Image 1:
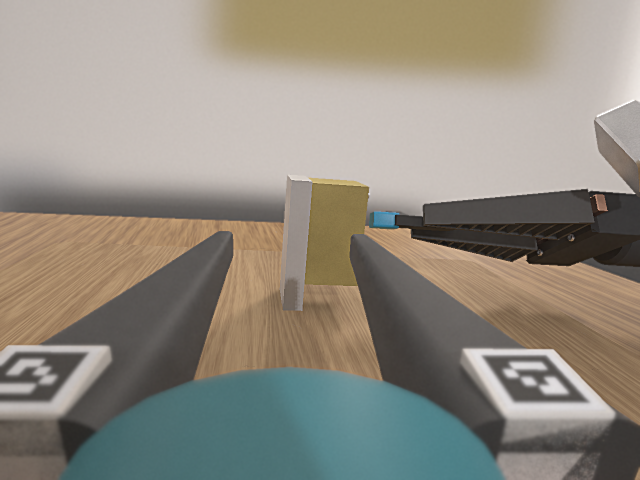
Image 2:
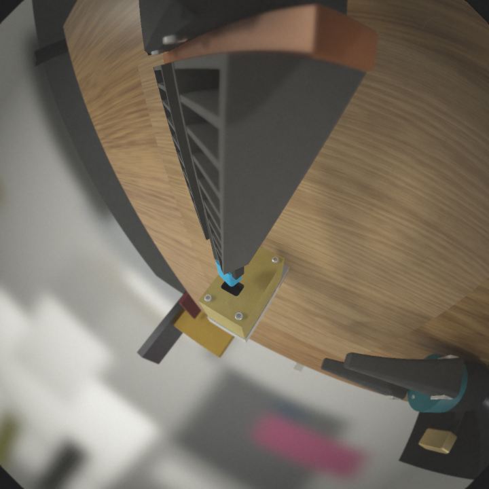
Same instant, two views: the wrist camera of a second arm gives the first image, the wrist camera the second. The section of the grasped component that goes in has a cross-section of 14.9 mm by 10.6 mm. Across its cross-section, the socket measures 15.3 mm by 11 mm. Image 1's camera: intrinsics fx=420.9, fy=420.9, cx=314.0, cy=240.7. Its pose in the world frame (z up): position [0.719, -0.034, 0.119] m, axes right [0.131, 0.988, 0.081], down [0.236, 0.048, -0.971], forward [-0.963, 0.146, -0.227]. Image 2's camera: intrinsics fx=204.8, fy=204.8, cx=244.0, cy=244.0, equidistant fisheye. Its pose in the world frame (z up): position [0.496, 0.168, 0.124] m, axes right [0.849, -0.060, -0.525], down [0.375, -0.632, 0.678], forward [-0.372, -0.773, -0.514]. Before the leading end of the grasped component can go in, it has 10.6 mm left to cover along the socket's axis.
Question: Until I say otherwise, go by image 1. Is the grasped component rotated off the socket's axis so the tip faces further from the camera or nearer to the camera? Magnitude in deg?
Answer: 3 deg further
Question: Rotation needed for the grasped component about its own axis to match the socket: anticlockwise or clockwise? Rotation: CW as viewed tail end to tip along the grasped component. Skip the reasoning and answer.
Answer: Anticlockwise
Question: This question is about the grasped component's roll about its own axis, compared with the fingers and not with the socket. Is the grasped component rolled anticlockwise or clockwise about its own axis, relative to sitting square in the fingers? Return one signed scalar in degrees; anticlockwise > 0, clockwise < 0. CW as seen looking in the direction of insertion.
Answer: 16
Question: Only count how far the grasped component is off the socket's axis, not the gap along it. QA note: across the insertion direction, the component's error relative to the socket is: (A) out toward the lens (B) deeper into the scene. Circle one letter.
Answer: B
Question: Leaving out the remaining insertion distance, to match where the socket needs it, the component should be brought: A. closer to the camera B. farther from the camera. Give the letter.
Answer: A
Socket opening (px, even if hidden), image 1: (357, 216)
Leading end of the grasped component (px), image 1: (371, 219)
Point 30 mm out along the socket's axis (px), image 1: (399, 219)
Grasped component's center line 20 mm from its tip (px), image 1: (400, 221)
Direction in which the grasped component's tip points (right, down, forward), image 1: [-0.99, -0.06, -0.09]
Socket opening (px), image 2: (232, 286)
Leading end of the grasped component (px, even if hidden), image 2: (230, 276)
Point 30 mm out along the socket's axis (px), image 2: (227, 263)
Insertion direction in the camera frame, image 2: [0.06, 0.63, 0.77]
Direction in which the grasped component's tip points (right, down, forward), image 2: [0.01, 0.61, 0.79]
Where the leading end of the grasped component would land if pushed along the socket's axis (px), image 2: (231, 283)
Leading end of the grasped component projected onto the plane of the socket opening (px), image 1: (356, 218)
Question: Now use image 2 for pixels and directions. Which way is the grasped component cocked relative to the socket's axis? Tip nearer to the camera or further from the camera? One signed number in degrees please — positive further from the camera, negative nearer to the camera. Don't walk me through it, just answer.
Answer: 2
